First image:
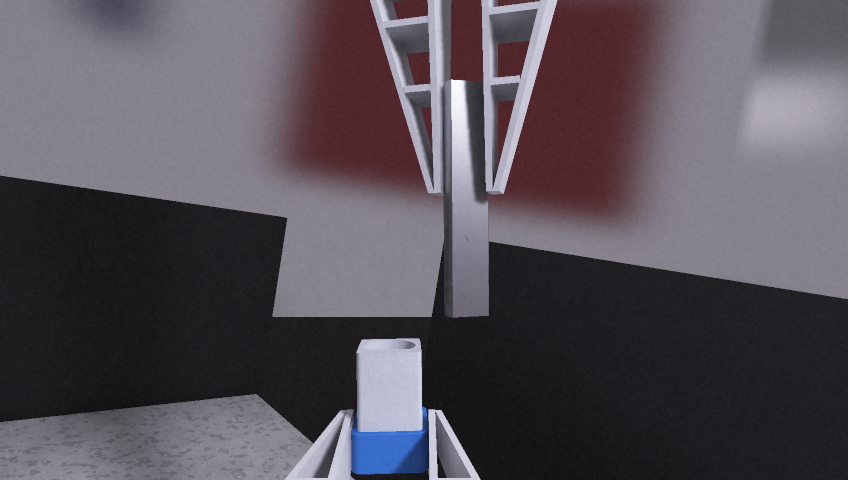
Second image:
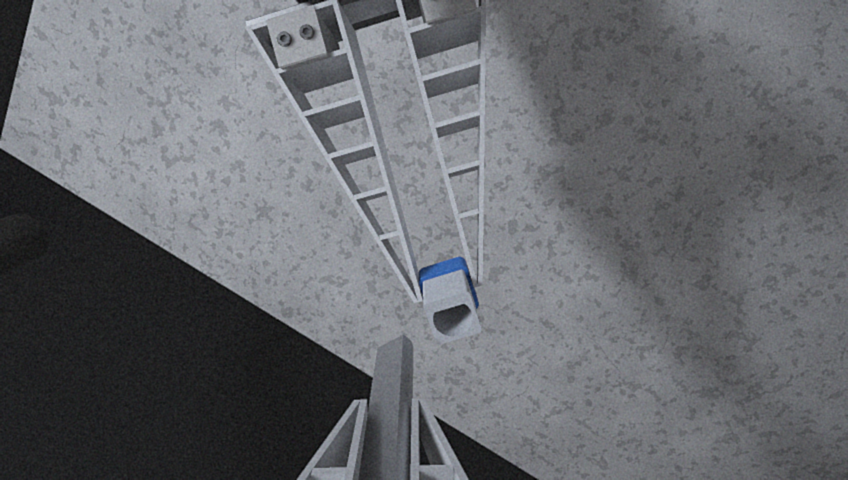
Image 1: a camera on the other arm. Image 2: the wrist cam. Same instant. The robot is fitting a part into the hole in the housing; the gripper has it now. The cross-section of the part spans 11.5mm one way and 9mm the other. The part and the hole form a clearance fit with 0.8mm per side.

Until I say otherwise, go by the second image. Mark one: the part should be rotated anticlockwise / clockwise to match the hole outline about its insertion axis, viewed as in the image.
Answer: clockwise
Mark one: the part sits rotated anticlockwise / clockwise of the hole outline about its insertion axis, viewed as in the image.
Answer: anticlockwise
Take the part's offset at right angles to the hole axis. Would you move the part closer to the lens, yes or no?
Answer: Yes
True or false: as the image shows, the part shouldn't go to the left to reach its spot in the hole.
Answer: True
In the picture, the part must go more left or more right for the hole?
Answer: More right
